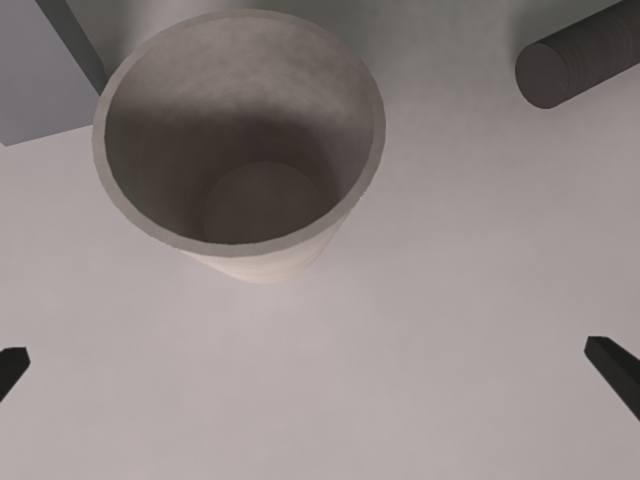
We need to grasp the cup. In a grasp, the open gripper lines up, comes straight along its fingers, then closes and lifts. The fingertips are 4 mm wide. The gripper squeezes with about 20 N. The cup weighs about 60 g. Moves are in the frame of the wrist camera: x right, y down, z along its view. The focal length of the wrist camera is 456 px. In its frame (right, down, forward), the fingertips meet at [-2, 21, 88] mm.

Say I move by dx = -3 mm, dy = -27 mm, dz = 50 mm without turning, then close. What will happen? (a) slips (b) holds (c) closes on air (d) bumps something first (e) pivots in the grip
a
